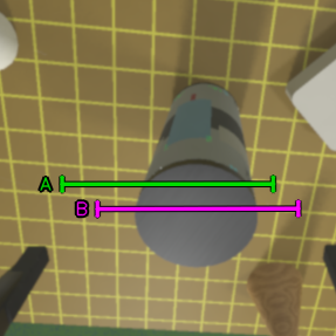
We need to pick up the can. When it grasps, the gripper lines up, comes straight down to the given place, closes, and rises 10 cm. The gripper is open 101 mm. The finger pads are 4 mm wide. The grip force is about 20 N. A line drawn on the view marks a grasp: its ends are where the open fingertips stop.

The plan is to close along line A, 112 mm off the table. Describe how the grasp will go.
It's held firmly, and lifts cleanly.
